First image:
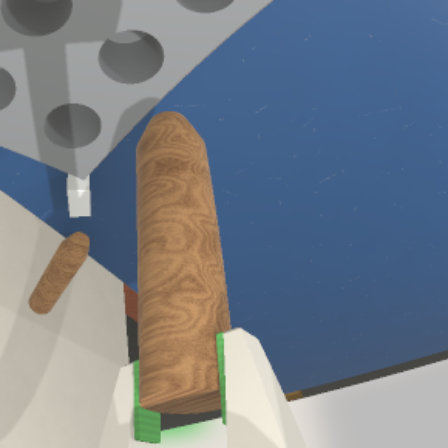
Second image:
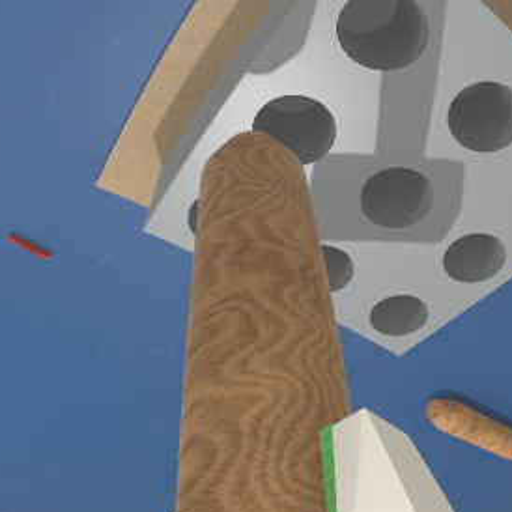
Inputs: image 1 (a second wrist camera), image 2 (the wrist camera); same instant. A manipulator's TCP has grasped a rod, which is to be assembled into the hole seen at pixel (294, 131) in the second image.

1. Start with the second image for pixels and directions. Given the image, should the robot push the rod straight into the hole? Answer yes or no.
No. Swing the rod's rear end 3° left and 3° away from the camera, pivoting on its leading end. Move the rod 13 mm right and 12 mm away from the camera. Then guide it straight in.
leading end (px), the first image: (168, 126)
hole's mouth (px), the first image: (131, 57)
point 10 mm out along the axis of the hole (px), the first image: (132, 67)
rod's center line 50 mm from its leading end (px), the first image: (176, 215)
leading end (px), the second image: (251, 156)
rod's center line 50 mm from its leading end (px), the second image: (258, 262)
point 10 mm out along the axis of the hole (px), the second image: (295, 143)
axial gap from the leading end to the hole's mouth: 41 mm
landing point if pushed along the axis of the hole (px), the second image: (255, 101)
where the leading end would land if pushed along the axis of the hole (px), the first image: (157, 79)

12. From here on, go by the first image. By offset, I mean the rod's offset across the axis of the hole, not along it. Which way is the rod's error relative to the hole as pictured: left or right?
Right

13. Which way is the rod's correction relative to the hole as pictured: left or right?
Left
